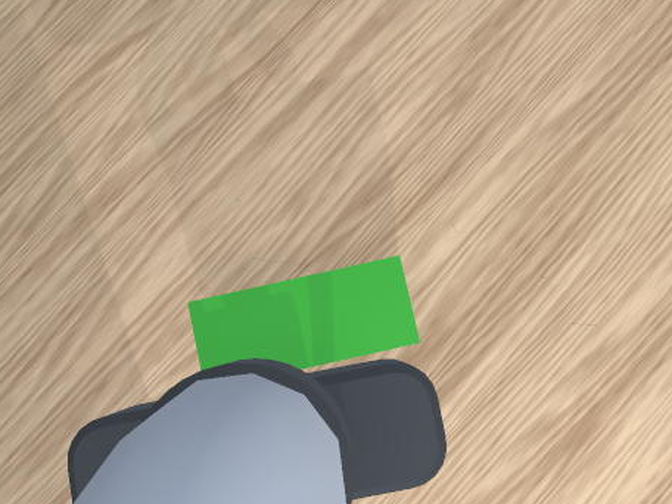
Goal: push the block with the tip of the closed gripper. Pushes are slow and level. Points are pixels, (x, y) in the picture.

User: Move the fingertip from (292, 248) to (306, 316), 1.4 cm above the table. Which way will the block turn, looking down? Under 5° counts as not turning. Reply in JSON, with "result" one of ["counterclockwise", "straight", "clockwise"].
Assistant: {"result": "straight"}
